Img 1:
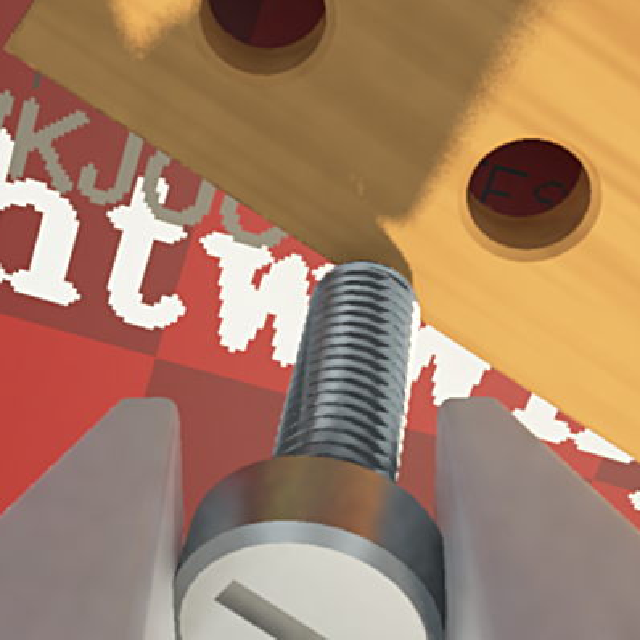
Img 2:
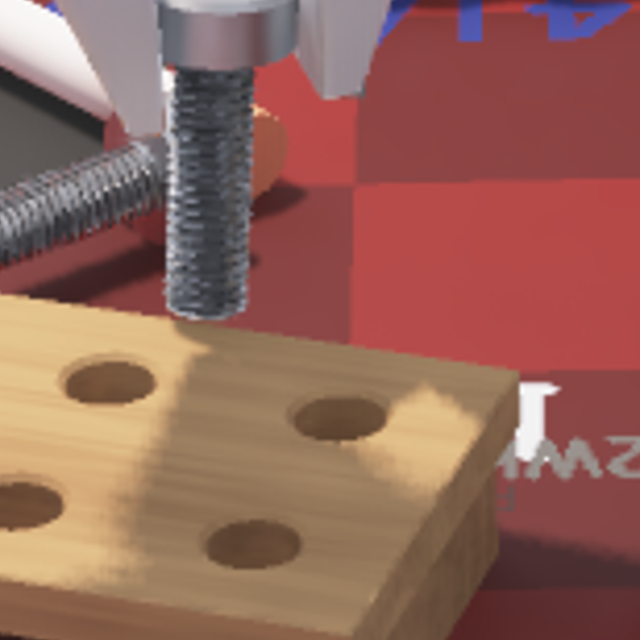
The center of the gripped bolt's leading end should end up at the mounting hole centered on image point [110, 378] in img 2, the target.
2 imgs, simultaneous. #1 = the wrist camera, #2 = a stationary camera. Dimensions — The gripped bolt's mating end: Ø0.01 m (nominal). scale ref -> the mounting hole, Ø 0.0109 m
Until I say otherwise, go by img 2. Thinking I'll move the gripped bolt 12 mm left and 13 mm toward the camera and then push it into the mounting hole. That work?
No. Tilt the gripped bolt's back end 5° left and 6° toward the camera, pivoting on its tip. Then make that move, and slide it straight in.

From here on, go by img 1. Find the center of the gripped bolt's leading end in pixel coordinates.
(365, 304)

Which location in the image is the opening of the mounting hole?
(529, 198)

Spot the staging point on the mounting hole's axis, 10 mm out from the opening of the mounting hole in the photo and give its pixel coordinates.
(540, 250)

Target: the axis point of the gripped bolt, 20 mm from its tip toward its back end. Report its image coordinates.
(339, 442)

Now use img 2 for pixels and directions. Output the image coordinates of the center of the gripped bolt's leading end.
(205, 306)

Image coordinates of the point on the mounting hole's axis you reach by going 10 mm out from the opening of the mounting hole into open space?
(105, 303)

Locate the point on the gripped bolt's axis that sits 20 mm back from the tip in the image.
(211, 150)

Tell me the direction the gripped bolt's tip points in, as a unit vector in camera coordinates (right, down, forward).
[-0.05, 0.93, 0.37]

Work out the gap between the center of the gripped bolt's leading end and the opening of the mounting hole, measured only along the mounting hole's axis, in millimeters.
2

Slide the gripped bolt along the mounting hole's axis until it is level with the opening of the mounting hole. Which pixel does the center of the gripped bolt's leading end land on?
(206, 319)

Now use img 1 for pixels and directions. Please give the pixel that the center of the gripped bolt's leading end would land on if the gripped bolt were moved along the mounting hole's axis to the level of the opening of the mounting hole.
(365, 294)

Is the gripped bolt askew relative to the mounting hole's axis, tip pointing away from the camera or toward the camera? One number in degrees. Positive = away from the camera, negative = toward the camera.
-4

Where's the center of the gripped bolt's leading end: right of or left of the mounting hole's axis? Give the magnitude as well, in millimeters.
15 mm left

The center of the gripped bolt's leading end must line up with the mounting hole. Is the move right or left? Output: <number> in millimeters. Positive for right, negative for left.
15
